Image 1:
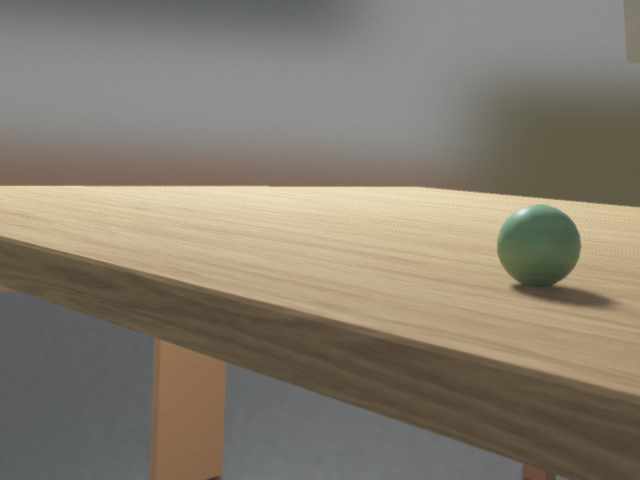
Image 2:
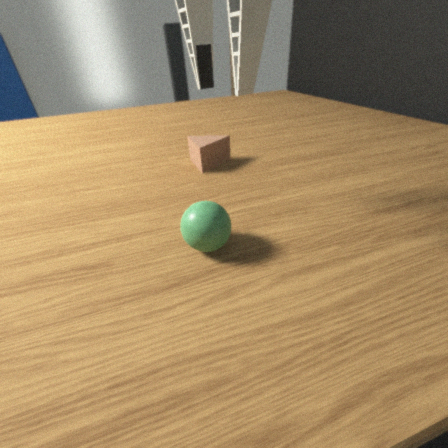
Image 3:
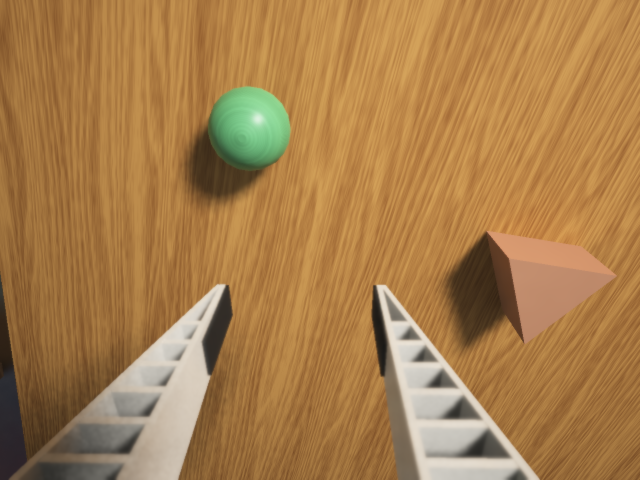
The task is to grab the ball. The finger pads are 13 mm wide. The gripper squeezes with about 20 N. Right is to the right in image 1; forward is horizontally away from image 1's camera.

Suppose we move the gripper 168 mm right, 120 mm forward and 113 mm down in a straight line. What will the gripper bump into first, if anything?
The triangular block
